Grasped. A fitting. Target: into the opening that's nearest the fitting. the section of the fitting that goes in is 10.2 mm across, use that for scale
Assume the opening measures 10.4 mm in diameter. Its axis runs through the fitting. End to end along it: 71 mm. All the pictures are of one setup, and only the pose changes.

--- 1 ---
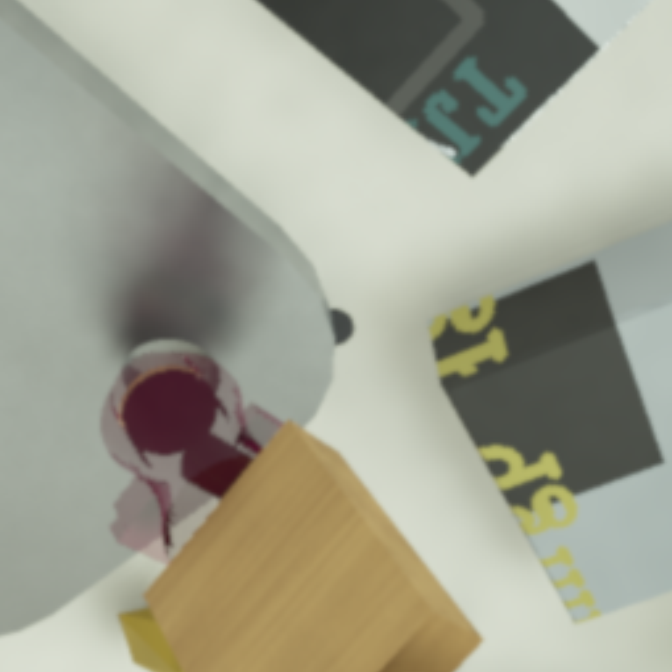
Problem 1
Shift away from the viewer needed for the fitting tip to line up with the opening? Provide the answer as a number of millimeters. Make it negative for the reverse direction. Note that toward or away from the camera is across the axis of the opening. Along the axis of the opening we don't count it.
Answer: 0.7
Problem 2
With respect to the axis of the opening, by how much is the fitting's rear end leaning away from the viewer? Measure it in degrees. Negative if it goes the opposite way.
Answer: -13
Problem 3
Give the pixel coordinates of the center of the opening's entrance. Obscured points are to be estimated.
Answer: (171, 377)

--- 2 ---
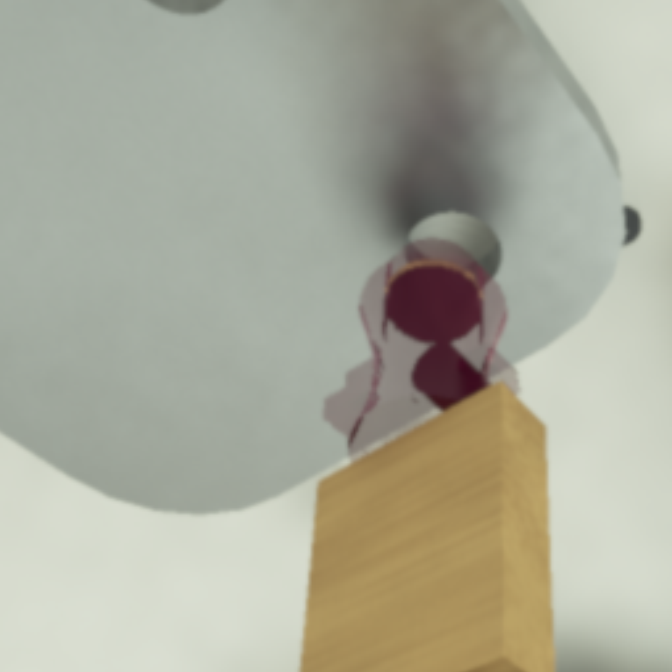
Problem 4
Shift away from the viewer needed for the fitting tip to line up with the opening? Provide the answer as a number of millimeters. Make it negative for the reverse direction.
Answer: 0.2
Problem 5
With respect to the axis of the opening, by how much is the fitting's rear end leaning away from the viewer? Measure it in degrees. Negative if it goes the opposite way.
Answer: 0
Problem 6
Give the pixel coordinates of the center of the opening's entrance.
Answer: (453, 254)

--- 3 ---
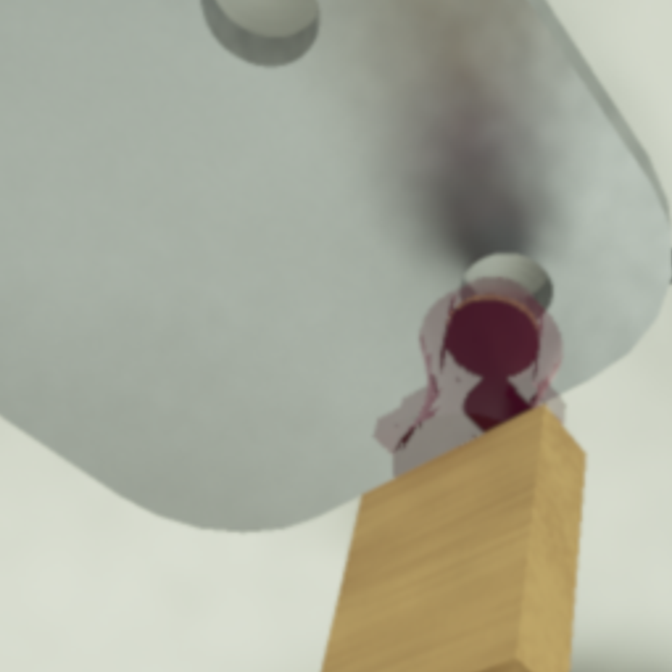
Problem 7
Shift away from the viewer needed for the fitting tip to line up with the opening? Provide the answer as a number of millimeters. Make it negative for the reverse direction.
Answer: 1.3
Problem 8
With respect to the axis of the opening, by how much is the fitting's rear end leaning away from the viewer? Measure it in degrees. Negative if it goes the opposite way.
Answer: -5
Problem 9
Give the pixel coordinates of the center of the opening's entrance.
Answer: (506, 292)

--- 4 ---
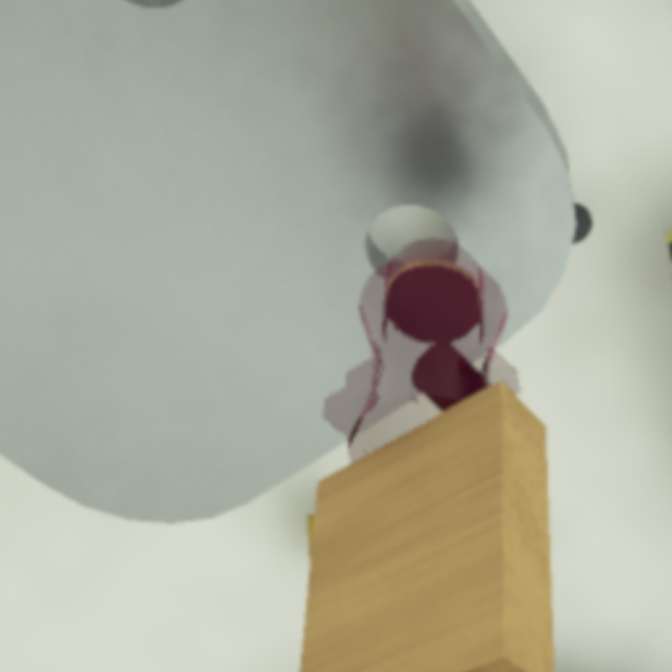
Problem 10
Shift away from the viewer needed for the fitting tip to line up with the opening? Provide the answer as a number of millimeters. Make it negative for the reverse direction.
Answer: 3.1
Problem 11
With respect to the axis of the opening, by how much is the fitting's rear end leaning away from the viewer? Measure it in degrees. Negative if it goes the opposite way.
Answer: 5
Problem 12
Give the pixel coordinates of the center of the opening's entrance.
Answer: (412, 248)

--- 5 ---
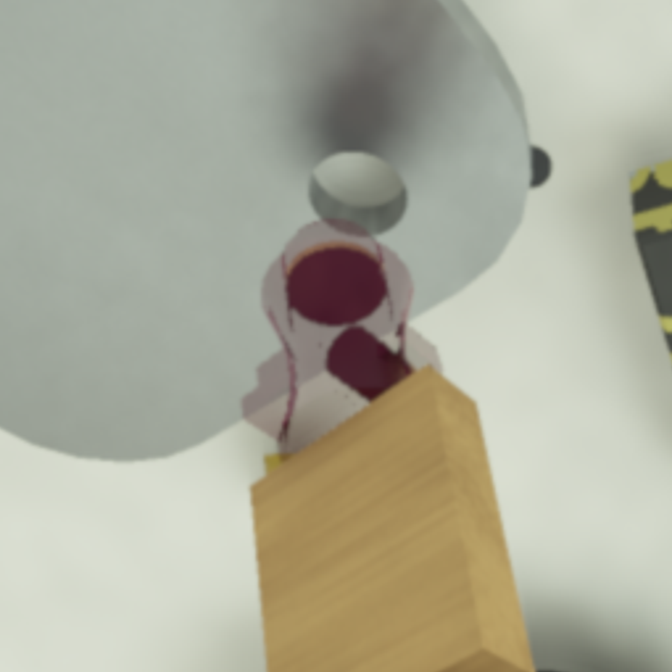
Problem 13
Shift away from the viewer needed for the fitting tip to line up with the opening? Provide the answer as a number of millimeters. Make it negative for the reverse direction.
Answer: -1.0
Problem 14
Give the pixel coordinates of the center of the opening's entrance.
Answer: (358, 196)

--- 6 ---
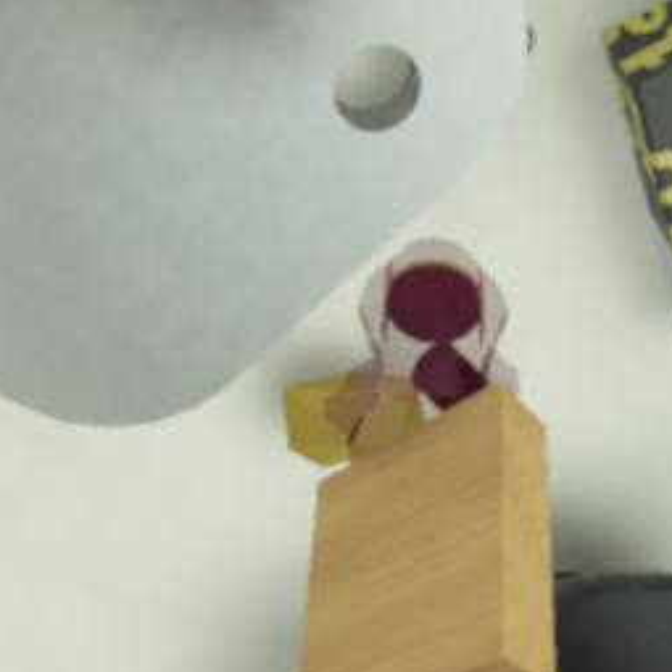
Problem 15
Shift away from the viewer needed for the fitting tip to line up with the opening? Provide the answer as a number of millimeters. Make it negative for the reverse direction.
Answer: -2.4
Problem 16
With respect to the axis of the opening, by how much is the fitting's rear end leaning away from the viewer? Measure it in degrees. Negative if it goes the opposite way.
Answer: -5
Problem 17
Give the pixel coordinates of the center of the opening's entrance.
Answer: (377, 89)

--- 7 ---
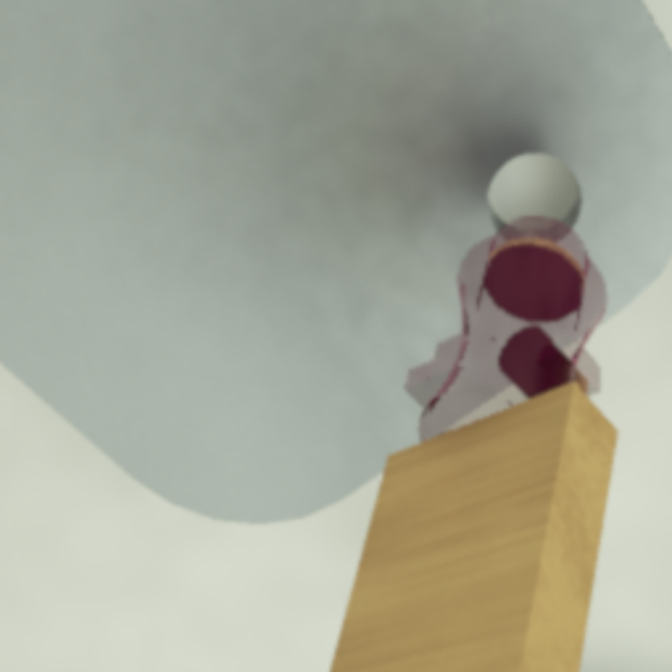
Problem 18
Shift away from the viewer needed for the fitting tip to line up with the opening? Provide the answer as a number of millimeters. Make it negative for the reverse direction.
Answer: 0.0
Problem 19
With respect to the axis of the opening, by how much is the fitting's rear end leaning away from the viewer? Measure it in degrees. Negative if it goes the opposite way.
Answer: 17
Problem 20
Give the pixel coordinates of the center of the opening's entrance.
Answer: (534, 202)

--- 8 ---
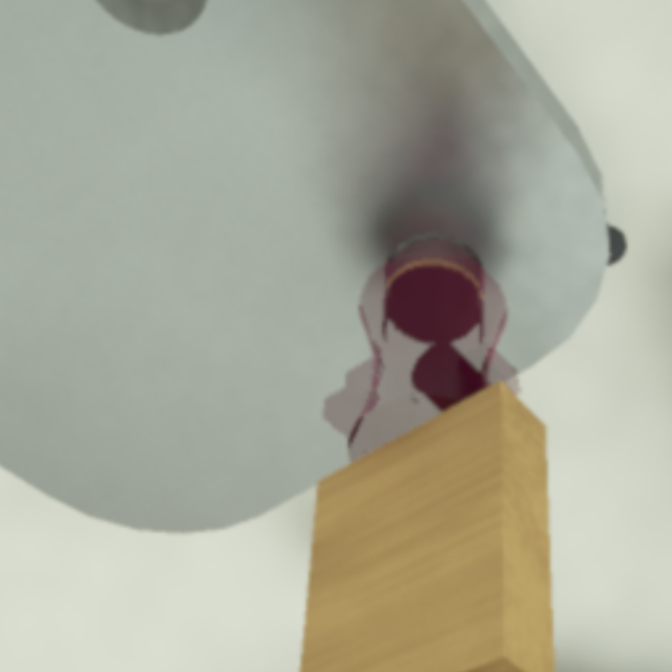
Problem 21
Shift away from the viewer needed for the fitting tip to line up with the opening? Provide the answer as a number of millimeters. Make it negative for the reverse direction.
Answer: 0.0
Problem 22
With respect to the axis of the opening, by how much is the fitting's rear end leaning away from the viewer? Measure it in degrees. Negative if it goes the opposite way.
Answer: 0
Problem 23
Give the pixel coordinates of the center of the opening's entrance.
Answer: (434, 275)
